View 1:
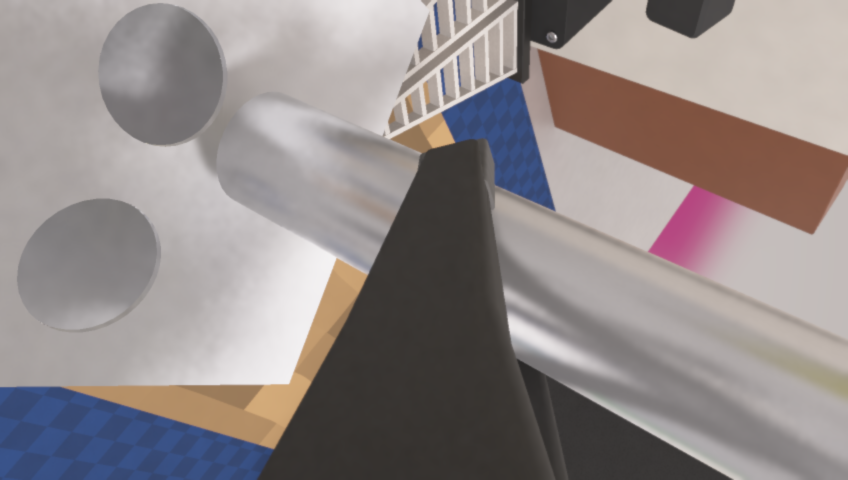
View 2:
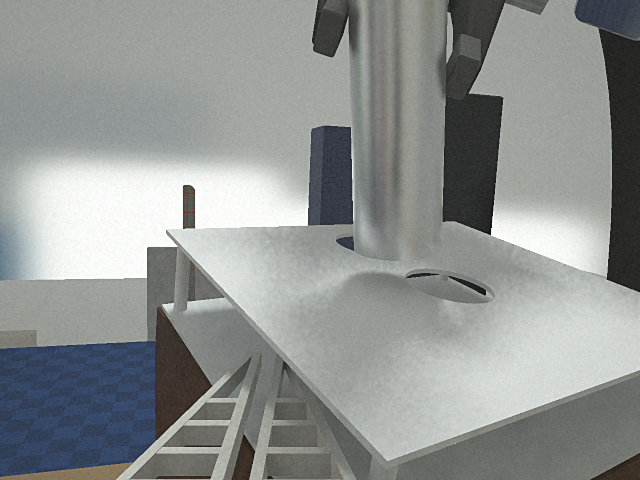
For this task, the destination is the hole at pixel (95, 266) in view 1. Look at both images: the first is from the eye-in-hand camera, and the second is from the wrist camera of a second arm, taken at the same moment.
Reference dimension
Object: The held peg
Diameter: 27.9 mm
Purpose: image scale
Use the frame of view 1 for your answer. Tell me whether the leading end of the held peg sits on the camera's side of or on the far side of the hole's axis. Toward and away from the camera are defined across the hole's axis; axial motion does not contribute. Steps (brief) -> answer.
View 1: tip at (264, 149), hole at (95, 266)
View 2: tip at (397, 247), hole at (371, 244)
Let g be the gap along the axis, d the offset away from view 1's camera, and s the offset downward in view 1
s ≈ -39.2 mm
In view 1 it looks 12.9 mm out along the axis: 0.56 g + 0.81 d + 0.2 s = 12.9
In view 2 it looks 0.3 mm out along the axis: 0.96 g - 0.16 d + 0.23 s = 0.3
Solving: g = 12.5 mm, d = 16.9 mm
=> far side
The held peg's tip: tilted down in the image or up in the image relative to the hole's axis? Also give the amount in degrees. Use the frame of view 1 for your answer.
5 degrees up
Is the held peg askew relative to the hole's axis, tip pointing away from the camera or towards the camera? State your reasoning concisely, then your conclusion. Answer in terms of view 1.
If it were straight, the held peg would be seen about 42° from end-on
It's seen about 50° from end-on
Its back end leans 50 - 42 = 8° away from the camera, so its tip points towards the camera
=> towards
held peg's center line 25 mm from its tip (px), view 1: (345, 189)
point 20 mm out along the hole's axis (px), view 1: (148, 297)
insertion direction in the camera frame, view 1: [-0.80, -0.29, 0.52]
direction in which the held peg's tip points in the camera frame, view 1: [-0.82, -0.41, 0.39]
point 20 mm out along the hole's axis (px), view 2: (380, 196)
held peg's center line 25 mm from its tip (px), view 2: (397, 169)
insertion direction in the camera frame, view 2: [-0.14, 0.95, 0.28]
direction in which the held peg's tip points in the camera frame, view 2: [0.04, 0.96, 0.27]
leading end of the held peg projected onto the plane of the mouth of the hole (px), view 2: (390, 282)
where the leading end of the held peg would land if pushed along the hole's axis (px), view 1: (231, 138)
